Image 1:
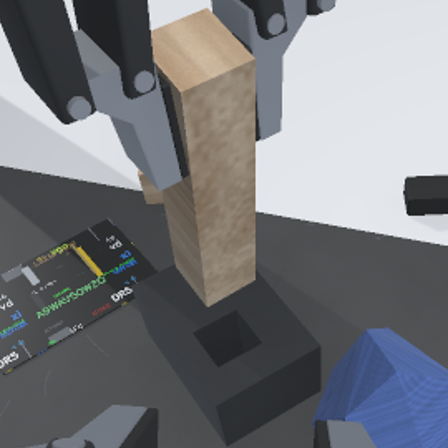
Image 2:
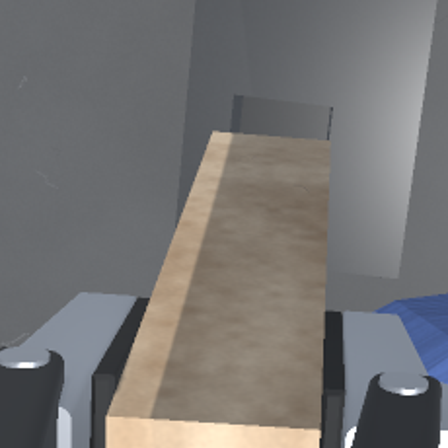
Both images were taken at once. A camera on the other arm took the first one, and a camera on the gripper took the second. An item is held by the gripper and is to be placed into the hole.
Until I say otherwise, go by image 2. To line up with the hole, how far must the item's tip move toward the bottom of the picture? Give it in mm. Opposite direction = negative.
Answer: -1.1
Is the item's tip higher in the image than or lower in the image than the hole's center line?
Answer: Lower
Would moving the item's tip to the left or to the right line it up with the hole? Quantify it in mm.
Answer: Left, 0.1 mm
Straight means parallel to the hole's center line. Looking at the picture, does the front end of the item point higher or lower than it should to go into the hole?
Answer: higher
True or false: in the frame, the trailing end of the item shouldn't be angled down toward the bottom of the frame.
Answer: True
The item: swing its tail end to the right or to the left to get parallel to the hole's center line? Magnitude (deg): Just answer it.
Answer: Right, 1°
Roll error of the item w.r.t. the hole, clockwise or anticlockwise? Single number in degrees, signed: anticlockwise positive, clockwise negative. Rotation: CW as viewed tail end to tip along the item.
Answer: 3
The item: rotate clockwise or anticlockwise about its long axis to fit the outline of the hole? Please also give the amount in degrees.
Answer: Clockwise, 3°
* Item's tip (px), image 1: (215, 273)
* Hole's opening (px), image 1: (227, 338)
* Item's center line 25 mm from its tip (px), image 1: (211, 229)
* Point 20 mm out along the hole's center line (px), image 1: (220, 307)
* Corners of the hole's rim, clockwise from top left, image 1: (192, 332), (236, 309), (262, 343), (218, 367)
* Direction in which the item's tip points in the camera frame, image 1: [-0.08, 0.42, 0.91]
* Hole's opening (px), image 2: (278, 149)
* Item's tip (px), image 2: (268, 191)
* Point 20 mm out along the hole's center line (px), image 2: (273, 166)
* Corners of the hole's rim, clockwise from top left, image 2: (233, 94), (333, 107), (321, 203), (223, 192)
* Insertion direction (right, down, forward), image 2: [-0.04, -0.24, 0.97]
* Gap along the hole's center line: 40.0 mm
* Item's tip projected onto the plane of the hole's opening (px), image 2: (278, 154)
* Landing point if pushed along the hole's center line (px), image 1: (229, 339)
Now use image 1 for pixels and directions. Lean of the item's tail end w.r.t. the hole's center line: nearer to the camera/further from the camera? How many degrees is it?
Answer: Nearer, 8°
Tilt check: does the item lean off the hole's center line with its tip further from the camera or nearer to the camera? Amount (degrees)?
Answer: Further, 8°
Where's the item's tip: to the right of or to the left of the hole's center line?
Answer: Right
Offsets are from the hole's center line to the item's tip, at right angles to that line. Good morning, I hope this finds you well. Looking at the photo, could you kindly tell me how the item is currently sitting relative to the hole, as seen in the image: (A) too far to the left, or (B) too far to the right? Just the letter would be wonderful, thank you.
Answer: B
